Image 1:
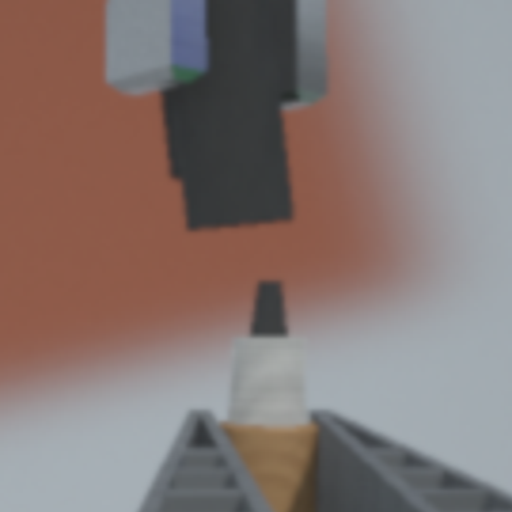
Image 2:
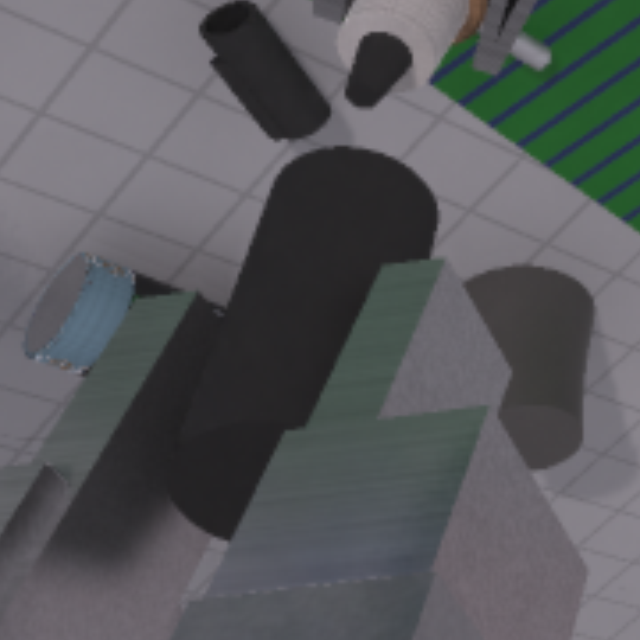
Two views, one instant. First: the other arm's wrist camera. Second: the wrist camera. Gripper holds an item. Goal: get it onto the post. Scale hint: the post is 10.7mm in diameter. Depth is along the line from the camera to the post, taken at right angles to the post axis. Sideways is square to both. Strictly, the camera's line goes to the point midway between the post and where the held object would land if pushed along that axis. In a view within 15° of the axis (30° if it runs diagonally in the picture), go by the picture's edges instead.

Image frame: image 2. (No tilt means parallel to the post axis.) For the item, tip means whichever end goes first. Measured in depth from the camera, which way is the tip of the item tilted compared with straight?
Away from the camera
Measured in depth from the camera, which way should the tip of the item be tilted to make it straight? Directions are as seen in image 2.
Toward the camera
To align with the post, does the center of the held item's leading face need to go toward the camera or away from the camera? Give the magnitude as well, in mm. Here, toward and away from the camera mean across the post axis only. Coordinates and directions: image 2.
toward, 6.6 mm
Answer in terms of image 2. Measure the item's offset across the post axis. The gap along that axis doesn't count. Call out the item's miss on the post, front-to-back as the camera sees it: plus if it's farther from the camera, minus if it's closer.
+6.6 mm
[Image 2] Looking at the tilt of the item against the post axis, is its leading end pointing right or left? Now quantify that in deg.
left, 6°
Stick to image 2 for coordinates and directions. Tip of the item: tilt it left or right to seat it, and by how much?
Right by 6°
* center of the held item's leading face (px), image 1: (240,225)
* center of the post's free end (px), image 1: (269,280)
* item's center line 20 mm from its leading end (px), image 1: (224,84)
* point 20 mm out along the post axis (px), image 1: (270,133)
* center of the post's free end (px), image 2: (361,96)
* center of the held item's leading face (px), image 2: (356,207)
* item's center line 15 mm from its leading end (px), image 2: (327,306)
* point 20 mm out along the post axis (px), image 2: (288,224)
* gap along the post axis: 7.9 mm
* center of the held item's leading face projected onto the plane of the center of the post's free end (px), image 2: (381,159)
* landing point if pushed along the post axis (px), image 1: (240,282)
